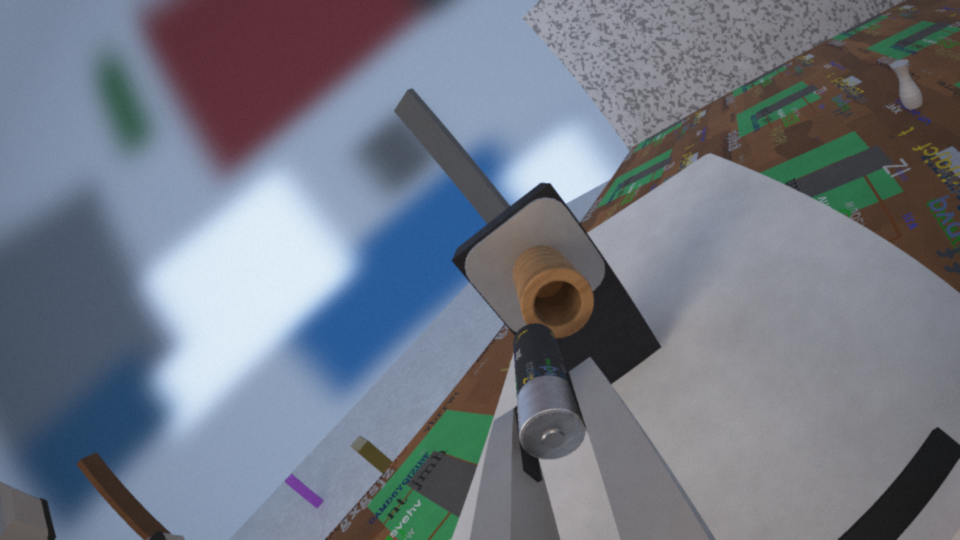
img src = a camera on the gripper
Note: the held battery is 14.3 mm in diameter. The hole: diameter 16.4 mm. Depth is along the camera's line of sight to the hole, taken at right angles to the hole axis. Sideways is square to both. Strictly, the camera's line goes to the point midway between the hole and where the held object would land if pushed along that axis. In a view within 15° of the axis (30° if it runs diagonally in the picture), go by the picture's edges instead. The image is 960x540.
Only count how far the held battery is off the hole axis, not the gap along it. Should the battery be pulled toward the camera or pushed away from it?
pulled
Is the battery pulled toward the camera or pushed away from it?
pushed
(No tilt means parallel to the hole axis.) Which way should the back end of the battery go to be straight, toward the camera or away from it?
Away from the camera, by 2°.
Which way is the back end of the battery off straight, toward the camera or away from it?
Toward the camera, by 2°.
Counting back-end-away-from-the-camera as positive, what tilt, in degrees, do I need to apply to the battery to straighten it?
2 degrees
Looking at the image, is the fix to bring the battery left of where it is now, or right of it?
The fix is to bring it right.
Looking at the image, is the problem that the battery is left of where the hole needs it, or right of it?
It's left of it.
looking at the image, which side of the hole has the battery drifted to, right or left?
left
